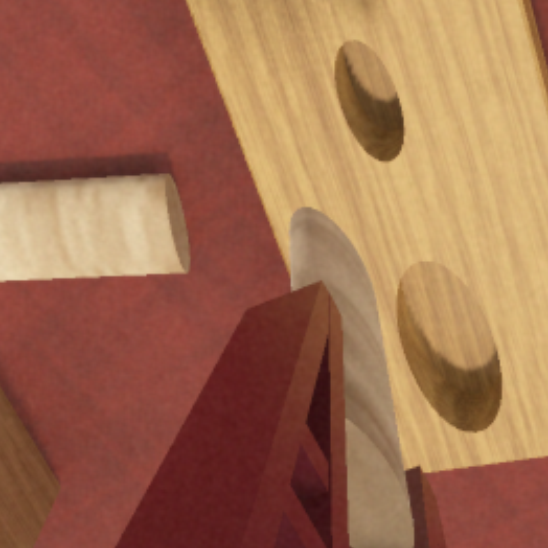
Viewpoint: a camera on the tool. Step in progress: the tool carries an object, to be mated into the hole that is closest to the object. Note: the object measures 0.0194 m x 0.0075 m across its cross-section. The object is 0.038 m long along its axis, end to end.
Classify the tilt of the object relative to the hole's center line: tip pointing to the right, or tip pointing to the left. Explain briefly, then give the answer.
Tip at [334, 273]
30 mm back along its center line: [351, 434]
If it were straight, that would be at [291, 452]
The difference has a component of 53.9 px to the right
At about 10.46 px/mm, that's 53.9 / 10.46 = 5.2 mm
Its back end leans asin(5.2 / 30) = 10° that way, so its tip points to the left
Answer: left
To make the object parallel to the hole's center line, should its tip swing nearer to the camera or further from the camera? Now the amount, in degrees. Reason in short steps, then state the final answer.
Tip at [334, 273]
30 mm back along its center line: [351, 434]
If it were straight, that would be at [291, 452]
The difference has a component of 26.9 px nearer to the camera
At about 7.95 px/mm, that's 26.9 / 7.95 = 3.4 mm
Its back end leans asin(3.4 / 30) = 7° that way, so its tip points further from the camera
Answer: nearer, 7 deg
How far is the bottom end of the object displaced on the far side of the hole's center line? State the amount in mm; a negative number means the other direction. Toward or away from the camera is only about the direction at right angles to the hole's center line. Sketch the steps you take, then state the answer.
Tip at [334, 273], hole at [369, 102]
Gap along the axis ≈ 42.3 mm
Pushed straight in, it lands at [372, 111]
Its miss has a component of 8.5 px further from the camera
Scale that way ≈ 5.91 px/mm
Offset = 8.5 / 5.91 = 1.4 mm
Answer: +1.4
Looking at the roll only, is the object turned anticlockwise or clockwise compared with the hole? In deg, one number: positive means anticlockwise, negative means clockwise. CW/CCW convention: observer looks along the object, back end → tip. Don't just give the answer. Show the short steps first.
Across its tip, its midline runs from [305, 285] to [362, 261]
Matched to the hole, that would run from [304, 282] to [363, 264]
So it's rolled about 7° anticlockwise
Answer: +7
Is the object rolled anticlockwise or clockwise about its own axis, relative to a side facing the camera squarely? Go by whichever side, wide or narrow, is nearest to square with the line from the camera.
anticlockwise
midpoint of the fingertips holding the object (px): [344, 406]
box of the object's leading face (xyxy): [289, 207, 377, 336]
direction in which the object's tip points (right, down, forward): [-0.06, -0.36, 0.93]
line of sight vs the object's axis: 31 deg
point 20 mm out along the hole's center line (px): [353, 168]
